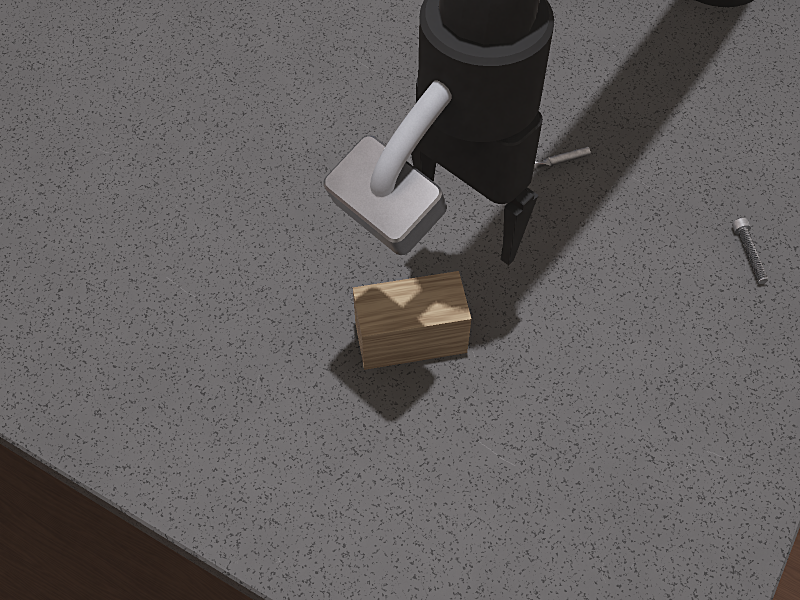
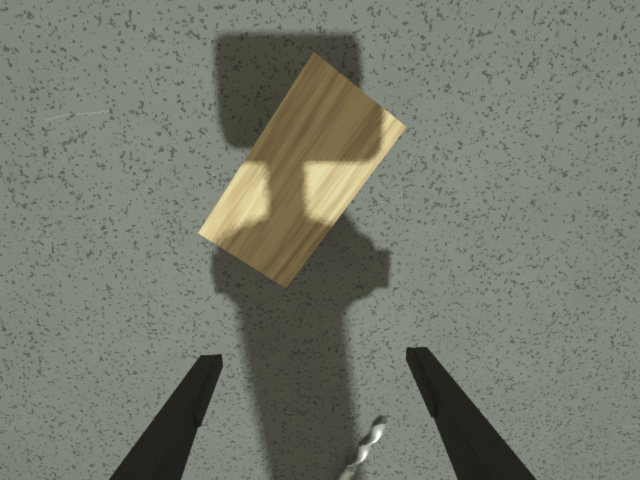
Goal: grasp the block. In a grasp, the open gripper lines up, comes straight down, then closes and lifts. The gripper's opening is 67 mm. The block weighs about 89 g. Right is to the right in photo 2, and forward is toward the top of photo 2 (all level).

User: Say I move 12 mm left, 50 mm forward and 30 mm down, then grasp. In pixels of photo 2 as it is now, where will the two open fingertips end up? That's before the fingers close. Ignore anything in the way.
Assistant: [200, 208] and [364, 203]

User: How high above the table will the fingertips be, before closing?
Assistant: 37 mm

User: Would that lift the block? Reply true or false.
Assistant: true

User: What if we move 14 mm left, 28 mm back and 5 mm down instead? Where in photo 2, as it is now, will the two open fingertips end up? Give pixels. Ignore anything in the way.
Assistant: [195, 411] and [362, 404]

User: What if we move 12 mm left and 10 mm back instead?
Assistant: [193, 382] and [373, 375]
